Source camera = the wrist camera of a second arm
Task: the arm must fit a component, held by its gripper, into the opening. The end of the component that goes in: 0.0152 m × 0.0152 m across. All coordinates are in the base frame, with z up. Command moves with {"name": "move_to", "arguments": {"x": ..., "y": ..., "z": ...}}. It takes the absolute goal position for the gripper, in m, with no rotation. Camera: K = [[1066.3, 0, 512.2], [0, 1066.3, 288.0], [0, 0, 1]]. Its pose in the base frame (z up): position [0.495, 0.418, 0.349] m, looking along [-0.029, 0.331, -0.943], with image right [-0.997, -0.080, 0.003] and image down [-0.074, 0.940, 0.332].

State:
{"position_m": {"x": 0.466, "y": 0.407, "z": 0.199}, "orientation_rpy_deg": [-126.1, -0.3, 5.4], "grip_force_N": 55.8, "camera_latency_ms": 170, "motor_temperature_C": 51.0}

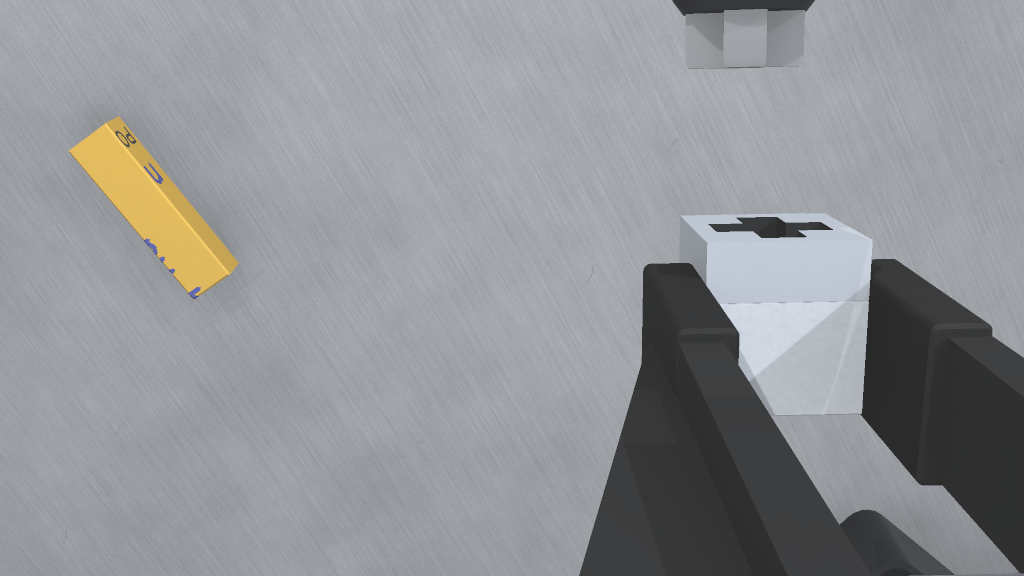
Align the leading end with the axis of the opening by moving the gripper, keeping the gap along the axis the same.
{"name": "move_to", "arguments": {"x": 0.462, "y": 0.407, "z": 0.199}}
